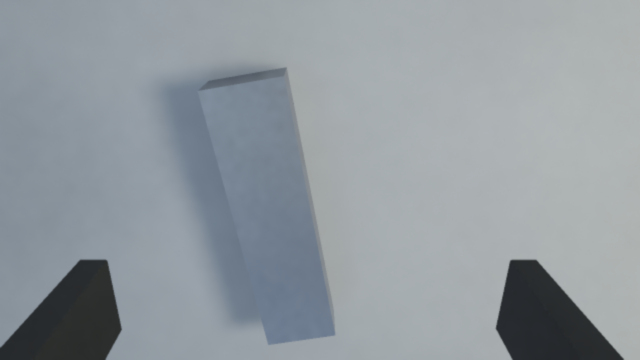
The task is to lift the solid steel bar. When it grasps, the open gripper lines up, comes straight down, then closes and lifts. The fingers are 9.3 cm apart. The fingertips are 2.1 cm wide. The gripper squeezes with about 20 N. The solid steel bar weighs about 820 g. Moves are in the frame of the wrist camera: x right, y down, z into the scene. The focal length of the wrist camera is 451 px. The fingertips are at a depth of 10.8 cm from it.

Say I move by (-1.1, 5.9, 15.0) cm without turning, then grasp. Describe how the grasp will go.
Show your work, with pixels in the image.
Open fingertips: (215, 331) and (377, 331)
Their height above the table: 0.3 cm
Way in: clear.
The fingers overlap it by 1.8 cm from their tips.
They meet a corner or a slope.
That's too steep for friction to hold.
Answer: It slips out as the fingers close.

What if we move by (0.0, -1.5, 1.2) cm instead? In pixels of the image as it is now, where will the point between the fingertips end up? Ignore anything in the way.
(311, 228)

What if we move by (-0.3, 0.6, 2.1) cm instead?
(303, 299)

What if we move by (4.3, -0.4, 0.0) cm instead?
(488, 279)

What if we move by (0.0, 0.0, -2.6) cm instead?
(307, 333)
